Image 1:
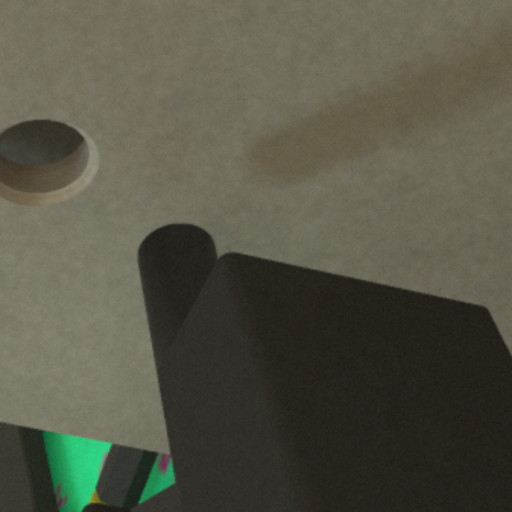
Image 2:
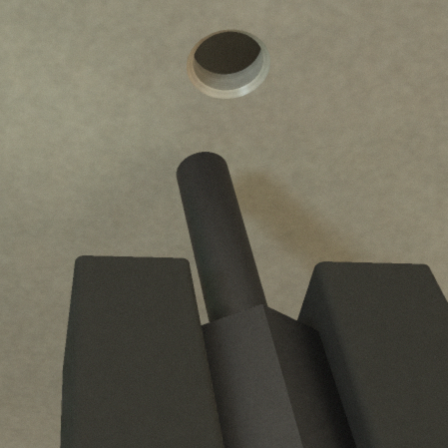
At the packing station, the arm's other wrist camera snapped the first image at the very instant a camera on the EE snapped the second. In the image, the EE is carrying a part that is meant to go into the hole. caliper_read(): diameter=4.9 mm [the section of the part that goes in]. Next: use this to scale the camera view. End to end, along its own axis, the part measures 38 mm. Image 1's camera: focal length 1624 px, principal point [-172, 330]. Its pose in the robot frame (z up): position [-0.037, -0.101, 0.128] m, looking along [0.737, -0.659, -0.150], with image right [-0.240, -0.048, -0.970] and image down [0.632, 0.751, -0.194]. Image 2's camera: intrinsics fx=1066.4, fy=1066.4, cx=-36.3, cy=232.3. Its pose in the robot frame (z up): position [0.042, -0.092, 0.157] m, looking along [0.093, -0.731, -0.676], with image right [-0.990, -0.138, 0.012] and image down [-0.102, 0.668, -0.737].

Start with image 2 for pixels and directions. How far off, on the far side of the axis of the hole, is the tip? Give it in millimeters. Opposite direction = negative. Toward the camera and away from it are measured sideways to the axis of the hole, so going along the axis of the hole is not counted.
9
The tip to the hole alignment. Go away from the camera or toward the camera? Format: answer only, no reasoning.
toward
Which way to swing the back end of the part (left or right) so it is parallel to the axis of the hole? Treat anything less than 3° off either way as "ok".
left
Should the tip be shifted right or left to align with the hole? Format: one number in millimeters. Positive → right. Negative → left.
3
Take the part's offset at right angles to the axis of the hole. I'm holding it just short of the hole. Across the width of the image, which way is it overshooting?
To the left.
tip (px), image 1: [176, 253]
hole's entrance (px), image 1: [39, 163]
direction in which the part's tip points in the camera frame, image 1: [0.04, -0.66, 0.75]
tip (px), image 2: [201, 172]
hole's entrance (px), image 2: [228, 64]
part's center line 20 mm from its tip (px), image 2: [240, 324]
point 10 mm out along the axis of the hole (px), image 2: [233, 129]
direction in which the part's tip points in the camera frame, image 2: [0.01, -0.66, 0.75]
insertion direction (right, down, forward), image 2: [0.14, -0.67, 0.73]
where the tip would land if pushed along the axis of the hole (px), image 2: [200, 143]
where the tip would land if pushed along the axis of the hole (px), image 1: [169, 204]
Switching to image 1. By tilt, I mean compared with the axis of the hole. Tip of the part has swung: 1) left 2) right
1
